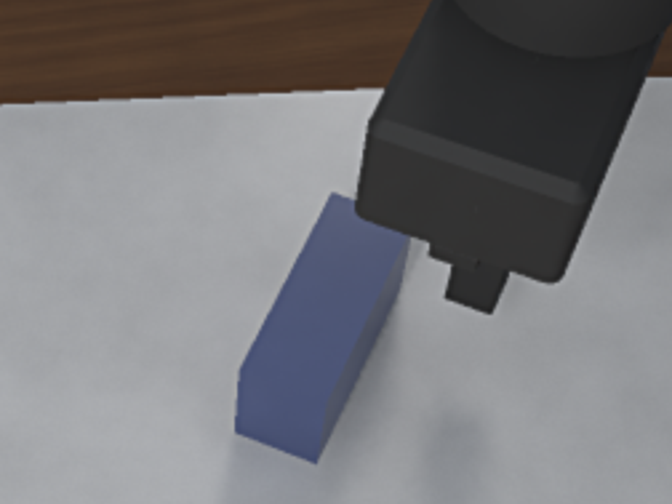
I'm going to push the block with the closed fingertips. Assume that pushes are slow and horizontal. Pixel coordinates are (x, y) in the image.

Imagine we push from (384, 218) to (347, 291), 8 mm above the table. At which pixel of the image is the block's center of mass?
(324, 326)

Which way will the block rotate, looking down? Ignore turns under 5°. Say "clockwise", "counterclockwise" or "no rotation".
no rotation
